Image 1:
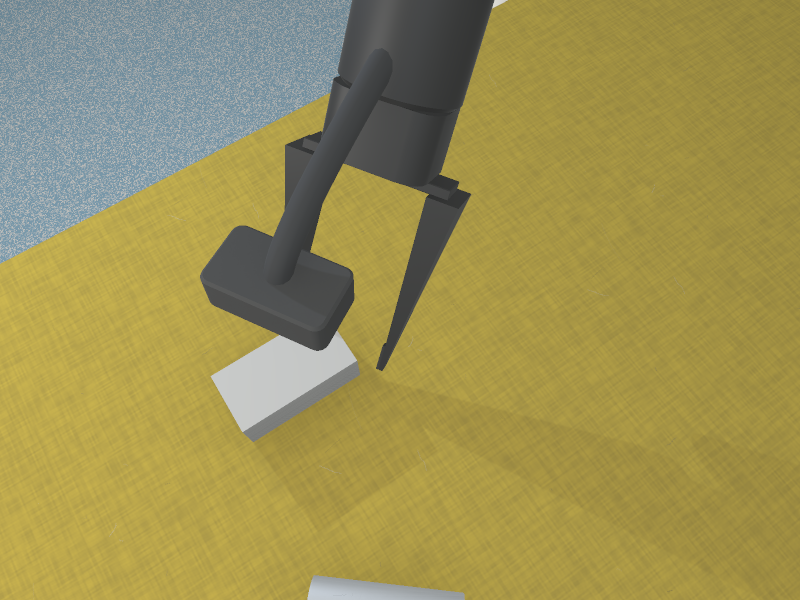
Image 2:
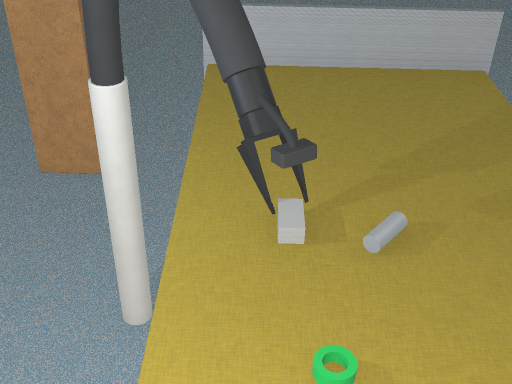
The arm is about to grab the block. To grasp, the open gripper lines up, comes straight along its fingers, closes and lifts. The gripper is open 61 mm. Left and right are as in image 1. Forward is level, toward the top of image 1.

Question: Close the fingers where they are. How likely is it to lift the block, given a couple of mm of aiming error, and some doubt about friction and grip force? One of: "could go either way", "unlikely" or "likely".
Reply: unlikely
